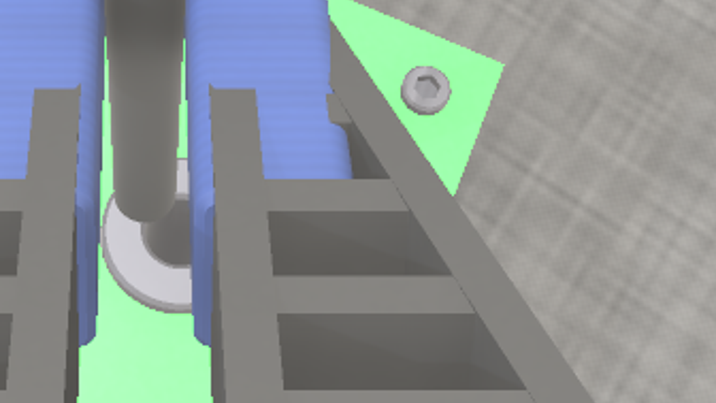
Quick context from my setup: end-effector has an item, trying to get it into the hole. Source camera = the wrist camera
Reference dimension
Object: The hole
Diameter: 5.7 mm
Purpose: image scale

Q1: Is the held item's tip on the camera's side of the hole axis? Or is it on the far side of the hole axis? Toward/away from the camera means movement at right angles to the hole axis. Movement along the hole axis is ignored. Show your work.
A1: Tip at (144, 192), hole at (179, 230)
Gap along the axis ≈ 5.7 mm
Pushed straight in, it lands at (141, 215)
Its miss has a component of 8.2 px away from the camera
Scale that way ≈ 11.58 px/mm
Offset = 8.2 / 11.58 = 0.7 mm
So: Far side

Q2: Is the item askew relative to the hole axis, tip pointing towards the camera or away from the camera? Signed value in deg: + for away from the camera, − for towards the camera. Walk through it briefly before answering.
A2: Tip at (144, 192)
30 mm back along its center line: (144, 62)
If it were straight, that would be at (166, 44)
The difference has a component of 21.1 px towards the camera
At about 13.71 px/mm, that's 21.1 / 13.71 = 1.5 mm
Its back end leans asin(1.5 / 30) = 3° that way, so its tip points away from the camera
So: +3

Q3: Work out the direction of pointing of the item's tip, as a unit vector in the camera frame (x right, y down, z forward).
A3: [0.00, 0.44, 0.90]

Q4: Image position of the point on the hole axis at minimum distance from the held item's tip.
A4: (184, 208)
